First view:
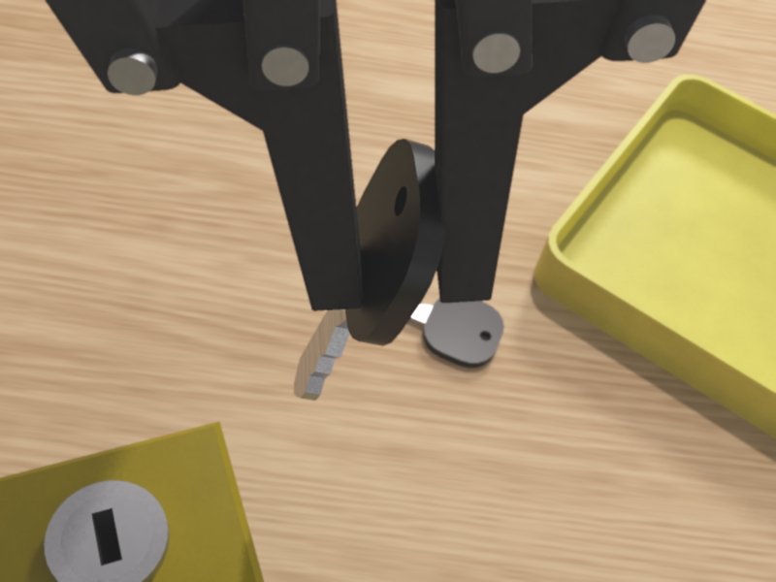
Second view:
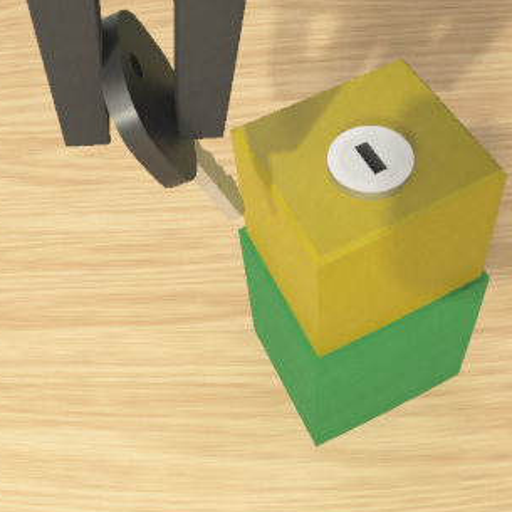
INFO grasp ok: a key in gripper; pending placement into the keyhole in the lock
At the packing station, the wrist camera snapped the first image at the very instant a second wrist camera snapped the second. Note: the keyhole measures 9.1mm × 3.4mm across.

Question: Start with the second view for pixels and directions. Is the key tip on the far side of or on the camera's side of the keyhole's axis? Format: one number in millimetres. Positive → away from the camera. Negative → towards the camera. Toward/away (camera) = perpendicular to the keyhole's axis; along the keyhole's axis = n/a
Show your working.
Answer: The second view: tip at [237, 207], keyhole at [370, 157]
The first view: tip at [301, 390], keyhole at [106, 536]
Let g be the gap along the axis, d the offset away from the second view's camera, and s the offset to the right in the second view
s ≈ -27.5 mm
In the second view it looks -10.2 mm out along the axis: 0.65 g + 0.75 d + 0.09 s = -10.2
In the first view it looks 8.7 mm out along the axis: 0.37 g - 0.76 d + 0.54 s = 8.7
Solving: g = 15.3 mm, d = -23.5 mm
=> -23.5
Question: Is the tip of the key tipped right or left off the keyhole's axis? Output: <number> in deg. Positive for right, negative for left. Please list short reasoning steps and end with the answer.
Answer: Tip at [237, 207]
30 mm back along its center line: [168, 122]
If it were straight, that would be at [218, 93]
The difference has a component of 49.7 px left
At about 6.23 px/mm, that's 49.7 / 6.23 = 8.0 mm
Its upper end leans asin(8.0 / 30) = 15° that way, so its tip points right
=> 15
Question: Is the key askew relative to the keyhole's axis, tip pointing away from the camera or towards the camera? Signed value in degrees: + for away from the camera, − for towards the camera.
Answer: 9
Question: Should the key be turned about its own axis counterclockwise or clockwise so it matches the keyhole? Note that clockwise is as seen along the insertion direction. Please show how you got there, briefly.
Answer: Across its tip, its midline runs from [231, 209] to [244, 205]
Matched to the keyhole, that would run from [232, 211] to [243, 203]
So it's rolled about 17° clockwise
=> Counterclockwise
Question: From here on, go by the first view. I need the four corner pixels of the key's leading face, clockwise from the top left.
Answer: [293, 383], [308, 385], [309, 398], [294, 395]
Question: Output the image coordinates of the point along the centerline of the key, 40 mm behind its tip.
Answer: [399, 227]
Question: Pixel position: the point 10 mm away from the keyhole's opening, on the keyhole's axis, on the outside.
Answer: [97, 513]
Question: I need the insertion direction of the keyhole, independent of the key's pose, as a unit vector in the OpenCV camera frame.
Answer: [-0.11, 0.57, 0.81]
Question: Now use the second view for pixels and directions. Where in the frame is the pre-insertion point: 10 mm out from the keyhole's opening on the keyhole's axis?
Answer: [371, 126]
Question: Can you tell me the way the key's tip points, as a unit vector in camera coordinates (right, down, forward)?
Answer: [0.47, 0.52, 0.71]
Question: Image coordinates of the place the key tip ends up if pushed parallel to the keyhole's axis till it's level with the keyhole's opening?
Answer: [245, 252]
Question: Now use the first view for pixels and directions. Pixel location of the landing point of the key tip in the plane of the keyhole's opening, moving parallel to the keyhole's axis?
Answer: [297, 431]
